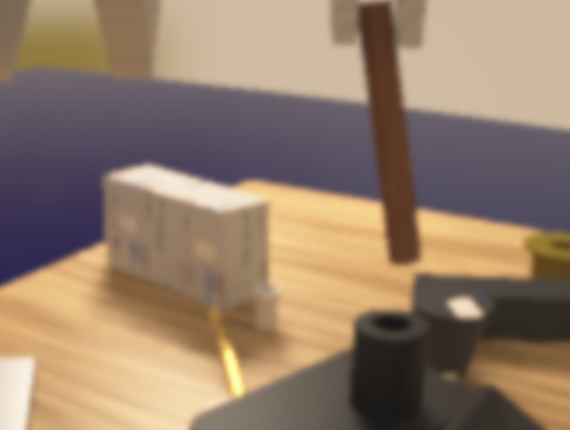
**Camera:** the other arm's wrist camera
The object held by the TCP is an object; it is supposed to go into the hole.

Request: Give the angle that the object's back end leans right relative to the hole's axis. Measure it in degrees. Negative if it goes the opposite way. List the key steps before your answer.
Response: Bottom at (405, 259)
50 mm back along its center line: (385, 93)
If it were straight, that would be at (416, 91)
The difference has a component of 30.9 px left
At about 3.55 px/mm, that's 30.9 / 3.55 = 8.7 mm
Its back end leans asin(8.7 / 50) = 10° that way, so its bottom points right
Final answer: -10
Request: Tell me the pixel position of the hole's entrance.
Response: (391, 323)
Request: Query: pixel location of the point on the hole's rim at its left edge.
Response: (371, 321)
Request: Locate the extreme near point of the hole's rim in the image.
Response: (390, 331)
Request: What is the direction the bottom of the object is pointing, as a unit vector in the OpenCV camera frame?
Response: [0.15, 0.95, 0.28]
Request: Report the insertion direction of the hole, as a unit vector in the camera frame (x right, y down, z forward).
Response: [-0.03, 0.96, 0.28]
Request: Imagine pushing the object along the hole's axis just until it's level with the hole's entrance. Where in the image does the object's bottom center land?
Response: (399, 330)
